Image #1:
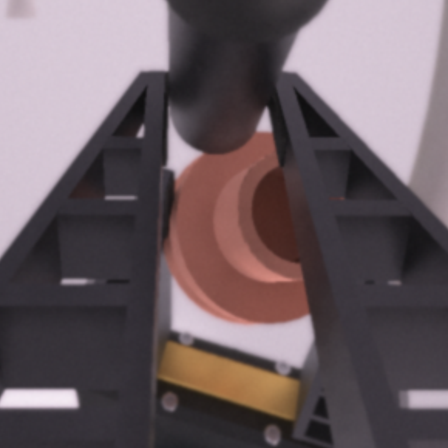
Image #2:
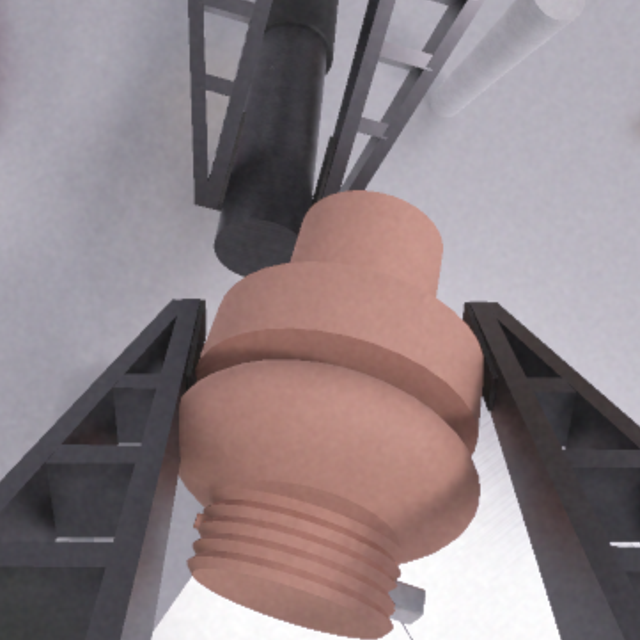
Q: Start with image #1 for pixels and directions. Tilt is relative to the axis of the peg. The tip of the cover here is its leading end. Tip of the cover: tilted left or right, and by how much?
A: Right by 8°
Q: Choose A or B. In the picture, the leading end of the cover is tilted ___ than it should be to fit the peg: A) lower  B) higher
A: A
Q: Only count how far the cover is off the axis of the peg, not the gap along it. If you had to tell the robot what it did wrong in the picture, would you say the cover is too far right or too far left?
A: I'd say it's too far right.
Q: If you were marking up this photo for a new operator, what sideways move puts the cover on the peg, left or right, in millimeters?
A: Left, 17.0 mm
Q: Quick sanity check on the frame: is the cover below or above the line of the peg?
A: Below
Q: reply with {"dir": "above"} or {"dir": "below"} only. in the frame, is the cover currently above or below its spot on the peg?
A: {"dir": "below"}
